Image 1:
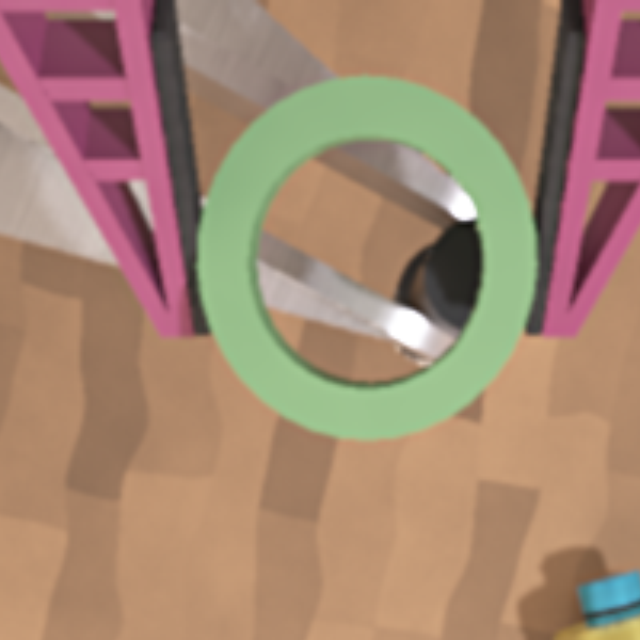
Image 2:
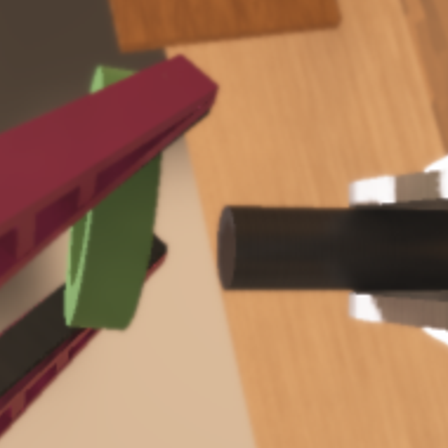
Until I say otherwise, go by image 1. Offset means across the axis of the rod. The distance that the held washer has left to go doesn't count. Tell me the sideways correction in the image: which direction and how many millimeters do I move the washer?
Right, 12.0 mm

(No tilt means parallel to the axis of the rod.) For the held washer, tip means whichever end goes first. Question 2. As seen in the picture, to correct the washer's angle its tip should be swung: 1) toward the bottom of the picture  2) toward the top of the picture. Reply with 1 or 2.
1

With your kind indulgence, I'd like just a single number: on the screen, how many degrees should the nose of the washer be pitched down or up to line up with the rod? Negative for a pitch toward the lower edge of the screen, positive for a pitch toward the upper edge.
-5°

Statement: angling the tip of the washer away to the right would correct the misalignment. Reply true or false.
false
